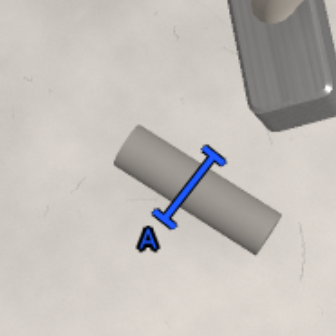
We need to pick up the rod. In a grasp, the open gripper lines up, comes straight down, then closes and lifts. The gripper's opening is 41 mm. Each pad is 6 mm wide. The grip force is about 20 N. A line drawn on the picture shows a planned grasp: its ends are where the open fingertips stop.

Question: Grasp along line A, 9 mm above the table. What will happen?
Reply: It's held firmly, and lifts cleanly.
